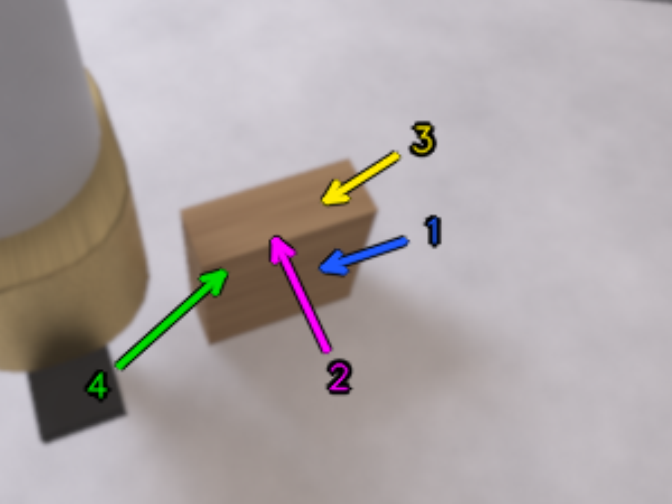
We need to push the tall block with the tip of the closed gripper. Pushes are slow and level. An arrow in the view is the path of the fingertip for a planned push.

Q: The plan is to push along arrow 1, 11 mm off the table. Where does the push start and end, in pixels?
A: From (403, 241) to (324, 267)

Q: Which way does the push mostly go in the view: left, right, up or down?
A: left

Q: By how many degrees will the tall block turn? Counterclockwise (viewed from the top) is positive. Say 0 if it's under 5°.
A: 0
